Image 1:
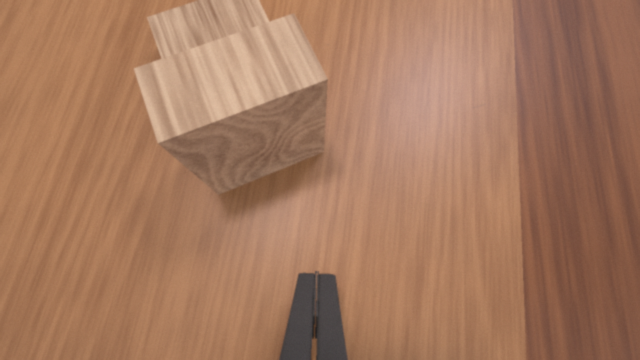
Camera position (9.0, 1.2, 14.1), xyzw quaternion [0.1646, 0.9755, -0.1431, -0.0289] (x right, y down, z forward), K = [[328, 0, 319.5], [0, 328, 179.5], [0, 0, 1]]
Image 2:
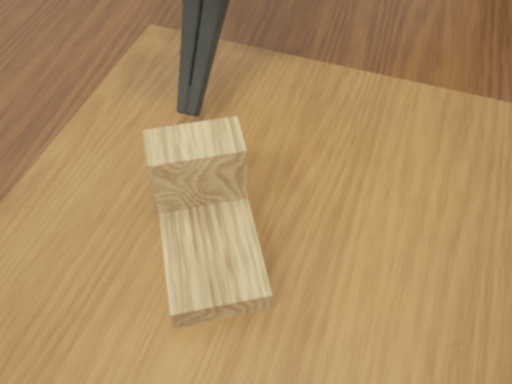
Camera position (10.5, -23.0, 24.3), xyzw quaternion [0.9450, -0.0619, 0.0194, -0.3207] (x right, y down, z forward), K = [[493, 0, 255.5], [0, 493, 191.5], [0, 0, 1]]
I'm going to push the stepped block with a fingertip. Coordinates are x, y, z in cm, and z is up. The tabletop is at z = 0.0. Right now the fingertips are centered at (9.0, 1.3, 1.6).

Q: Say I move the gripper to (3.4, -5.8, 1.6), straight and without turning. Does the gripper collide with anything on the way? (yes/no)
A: no

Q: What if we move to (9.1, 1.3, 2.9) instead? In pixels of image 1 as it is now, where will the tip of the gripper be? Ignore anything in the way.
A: (314, 285)

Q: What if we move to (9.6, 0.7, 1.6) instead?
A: (296, 271)

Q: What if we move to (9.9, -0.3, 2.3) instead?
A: (278, 247)
